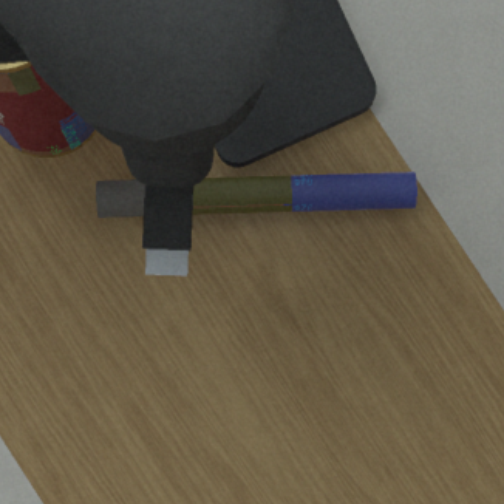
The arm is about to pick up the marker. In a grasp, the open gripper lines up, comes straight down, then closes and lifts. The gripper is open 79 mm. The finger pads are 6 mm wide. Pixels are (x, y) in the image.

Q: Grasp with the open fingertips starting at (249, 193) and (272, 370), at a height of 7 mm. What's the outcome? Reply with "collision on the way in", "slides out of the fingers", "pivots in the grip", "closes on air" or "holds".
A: collision on the way in
